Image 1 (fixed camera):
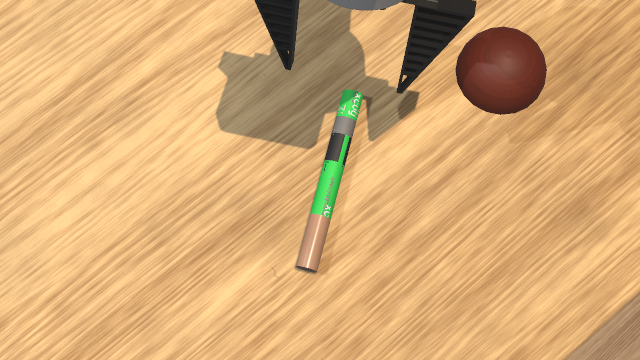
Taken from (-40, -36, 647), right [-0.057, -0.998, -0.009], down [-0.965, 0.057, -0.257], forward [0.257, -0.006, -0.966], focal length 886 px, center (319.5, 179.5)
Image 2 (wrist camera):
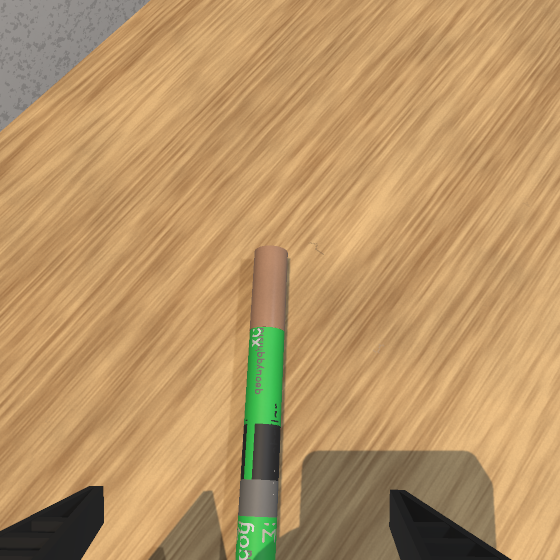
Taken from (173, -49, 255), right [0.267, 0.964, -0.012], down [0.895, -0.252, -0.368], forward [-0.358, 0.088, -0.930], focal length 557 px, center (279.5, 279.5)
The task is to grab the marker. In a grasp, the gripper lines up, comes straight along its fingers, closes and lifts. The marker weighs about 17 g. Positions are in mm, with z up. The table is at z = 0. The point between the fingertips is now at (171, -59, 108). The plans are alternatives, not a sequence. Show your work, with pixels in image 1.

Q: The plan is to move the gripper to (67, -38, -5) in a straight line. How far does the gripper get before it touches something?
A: Path of the gripper's tip: (344, 76) to (322, 265)
Height above the table: 108 mm to -5 mm
After 146 mm, a finger hits the table at (374, 262).
Answer: About 146 mm

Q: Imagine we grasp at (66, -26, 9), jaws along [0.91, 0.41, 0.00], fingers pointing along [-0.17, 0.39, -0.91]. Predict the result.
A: Open fingertips: (283, 223) and (327, 308)
Their height above the table: 9 mm
Way in: clear.
The fingers overlap it by 10 mm from their tips.
They meet a corner or a slope.
That's too steep for friction to hold.
Answer: It slips out as the fingers close.
